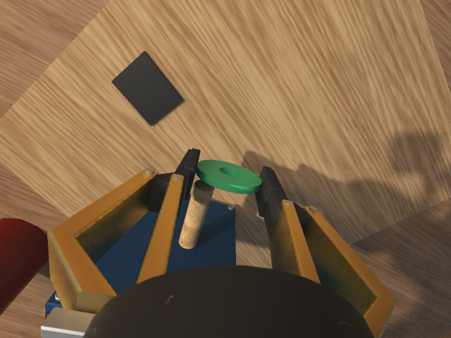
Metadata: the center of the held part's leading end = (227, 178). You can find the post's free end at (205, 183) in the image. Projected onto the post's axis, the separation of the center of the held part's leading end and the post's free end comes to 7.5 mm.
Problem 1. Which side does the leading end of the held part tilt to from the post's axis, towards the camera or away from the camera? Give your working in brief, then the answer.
If it were straight, the held part would be seen about 63° from end-on
It's seen about 71° from end-on
Its rear end leans 71 - 63 = 8° away from the camera, so its leading end points towards the camera
Answer: towards
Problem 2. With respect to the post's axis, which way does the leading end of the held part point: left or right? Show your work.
Leading end at (227, 178)
10 mm back along its center line: (231, 166)
If it were straight, that would be at (231, 167)
The difference has a component of 0.6 px left
At about 1.38 px/mm, that's 0.6 / 1.38 = 0.4 mm
Its rear end leans asin(0.4 / 10) = 2° that way, so its leading end points right
Answer: right
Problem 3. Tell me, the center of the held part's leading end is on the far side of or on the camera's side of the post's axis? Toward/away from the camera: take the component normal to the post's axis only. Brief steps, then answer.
Leading end at (227, 178), post at (205, 183)
Gap along the axis ≈ 7.5 mm
Pushed straight on, it lands at (225, 187)
Its miss has a component of 2.2 px away from the camera
Scale that way ≈ 0.66 px/mm
Offset = 2.2 / 0.66 = 3.3 mm
Answer: far side
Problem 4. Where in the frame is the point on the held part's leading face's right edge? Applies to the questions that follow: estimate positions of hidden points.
(259, 187)
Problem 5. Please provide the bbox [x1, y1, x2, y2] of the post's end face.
[197, 179, 212, 187]
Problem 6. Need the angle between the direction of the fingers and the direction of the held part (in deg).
96
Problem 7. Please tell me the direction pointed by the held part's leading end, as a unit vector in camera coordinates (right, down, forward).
[-0.26, 0.92, 0.30]
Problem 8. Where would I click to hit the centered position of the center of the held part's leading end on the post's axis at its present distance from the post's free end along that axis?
(208, 174)
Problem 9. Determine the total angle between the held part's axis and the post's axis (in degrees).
8
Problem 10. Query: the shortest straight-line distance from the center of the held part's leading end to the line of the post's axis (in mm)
15.1
